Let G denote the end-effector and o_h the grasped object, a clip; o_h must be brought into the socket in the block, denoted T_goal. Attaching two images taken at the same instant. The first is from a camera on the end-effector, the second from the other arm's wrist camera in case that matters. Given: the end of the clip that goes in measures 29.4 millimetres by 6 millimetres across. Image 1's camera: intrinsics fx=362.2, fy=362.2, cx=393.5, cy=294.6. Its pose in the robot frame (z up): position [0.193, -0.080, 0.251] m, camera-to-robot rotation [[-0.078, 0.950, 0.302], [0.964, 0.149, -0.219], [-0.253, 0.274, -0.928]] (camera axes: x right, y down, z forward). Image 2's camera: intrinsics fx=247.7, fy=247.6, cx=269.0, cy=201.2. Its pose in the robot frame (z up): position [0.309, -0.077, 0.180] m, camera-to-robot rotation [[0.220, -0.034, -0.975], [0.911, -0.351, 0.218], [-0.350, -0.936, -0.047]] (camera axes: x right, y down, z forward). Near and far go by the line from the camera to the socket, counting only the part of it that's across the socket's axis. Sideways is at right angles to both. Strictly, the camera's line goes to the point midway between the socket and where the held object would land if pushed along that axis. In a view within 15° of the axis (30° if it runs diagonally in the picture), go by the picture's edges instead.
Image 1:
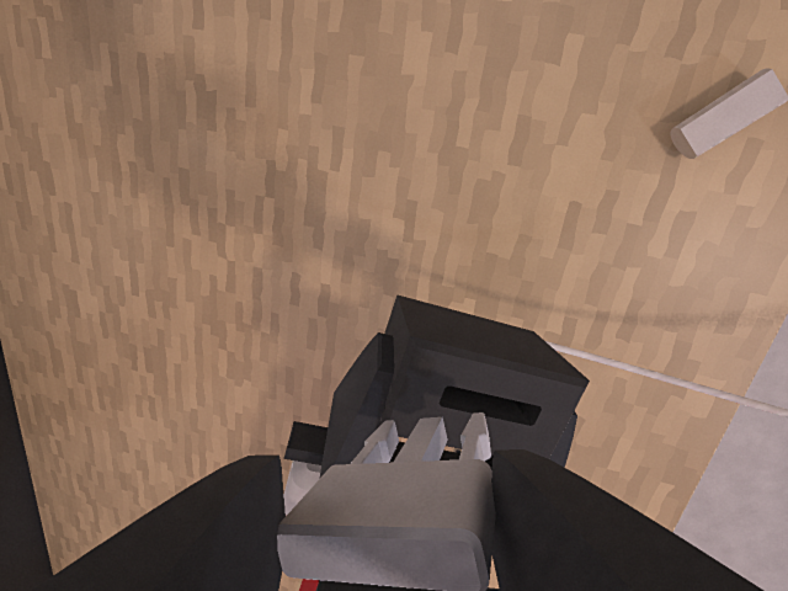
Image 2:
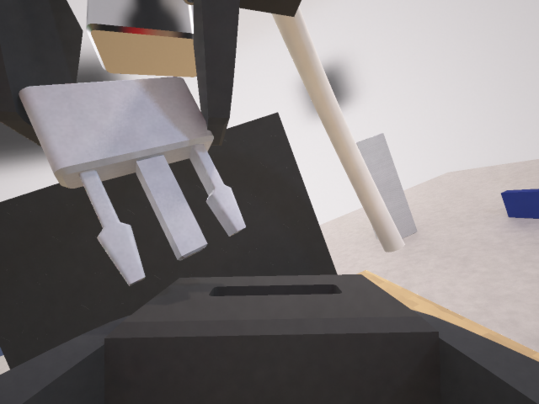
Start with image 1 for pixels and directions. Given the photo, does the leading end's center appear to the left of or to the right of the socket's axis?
left

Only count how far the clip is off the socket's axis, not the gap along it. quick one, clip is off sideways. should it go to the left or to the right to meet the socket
to the right

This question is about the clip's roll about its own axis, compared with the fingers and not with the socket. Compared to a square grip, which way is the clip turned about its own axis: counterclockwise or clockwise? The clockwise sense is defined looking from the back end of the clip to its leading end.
counterclockwise

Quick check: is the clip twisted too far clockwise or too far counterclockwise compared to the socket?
counterclockwise

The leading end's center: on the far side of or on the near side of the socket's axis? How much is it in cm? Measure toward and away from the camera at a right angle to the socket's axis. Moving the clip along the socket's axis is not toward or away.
near side, 0.86 cm

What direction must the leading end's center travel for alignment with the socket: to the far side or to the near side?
far side

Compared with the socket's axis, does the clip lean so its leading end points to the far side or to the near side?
far side

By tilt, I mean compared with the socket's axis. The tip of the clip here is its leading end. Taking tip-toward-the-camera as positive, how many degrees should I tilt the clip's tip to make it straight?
21 degrees
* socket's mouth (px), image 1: (491, 406)
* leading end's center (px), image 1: (434, 428)
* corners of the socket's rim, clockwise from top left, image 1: (446, 384), (543, 406), (533, 426), (437, 405)
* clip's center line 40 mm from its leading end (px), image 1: (375, 546)
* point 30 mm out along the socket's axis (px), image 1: (541, 493)
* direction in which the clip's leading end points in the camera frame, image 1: [0.33, -0.10, 0.94]
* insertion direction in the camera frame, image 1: [-0.09, -0.31, 0.95]
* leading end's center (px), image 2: (193, 253)
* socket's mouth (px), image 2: (275, 289)
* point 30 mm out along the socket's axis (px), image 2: (272, 163)
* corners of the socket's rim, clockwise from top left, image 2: (214, 286), (335, 284), (343, 293), (207, 296)
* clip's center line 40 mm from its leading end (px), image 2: (119, 101)
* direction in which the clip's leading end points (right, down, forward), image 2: [0.47, 0.88, -0.09]
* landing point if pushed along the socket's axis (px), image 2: (193, 297)
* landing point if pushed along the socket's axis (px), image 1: (427, 405)
